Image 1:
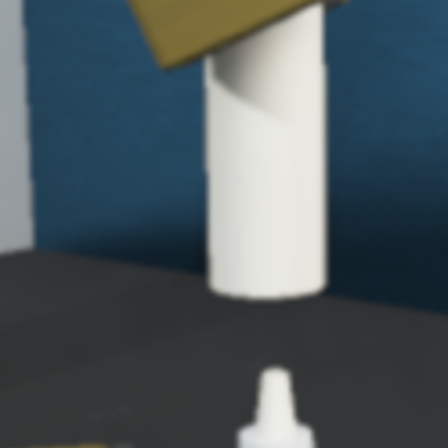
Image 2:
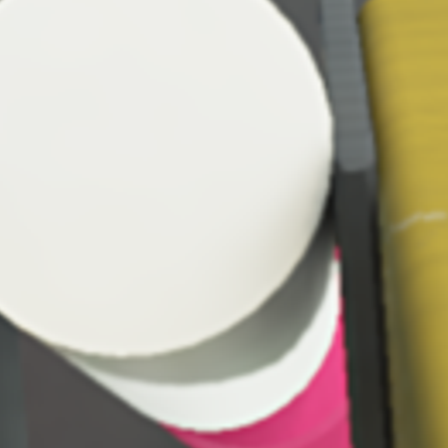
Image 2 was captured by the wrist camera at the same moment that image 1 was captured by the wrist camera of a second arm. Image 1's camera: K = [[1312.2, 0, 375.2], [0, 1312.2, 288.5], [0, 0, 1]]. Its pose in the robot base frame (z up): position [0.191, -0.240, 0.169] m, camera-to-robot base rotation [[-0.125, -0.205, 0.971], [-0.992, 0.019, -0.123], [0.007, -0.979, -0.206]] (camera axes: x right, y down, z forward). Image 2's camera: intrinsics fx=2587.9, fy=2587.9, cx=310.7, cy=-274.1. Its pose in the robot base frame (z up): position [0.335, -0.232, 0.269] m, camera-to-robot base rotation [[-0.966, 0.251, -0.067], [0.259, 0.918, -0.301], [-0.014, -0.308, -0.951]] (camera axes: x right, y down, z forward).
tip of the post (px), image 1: (275,373)
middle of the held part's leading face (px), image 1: (267,286)
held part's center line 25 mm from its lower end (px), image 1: (264,64)
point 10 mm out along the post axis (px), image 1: (274,288)
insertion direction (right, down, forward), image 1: [-0.01, 0.98, 0.21]
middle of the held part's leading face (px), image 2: (209,296)
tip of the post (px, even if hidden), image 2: (236,295)
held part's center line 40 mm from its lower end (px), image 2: (151,188)
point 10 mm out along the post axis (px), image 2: (228,275)
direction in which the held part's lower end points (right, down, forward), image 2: [0.01, 0.31, 0.95]
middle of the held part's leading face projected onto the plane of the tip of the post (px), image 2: (218,315)
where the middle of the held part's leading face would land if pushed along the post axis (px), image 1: (268,371)
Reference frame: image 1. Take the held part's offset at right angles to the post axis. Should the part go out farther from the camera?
No
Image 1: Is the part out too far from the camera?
Yes
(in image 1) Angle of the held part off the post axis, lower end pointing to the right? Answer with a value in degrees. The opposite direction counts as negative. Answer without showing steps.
0
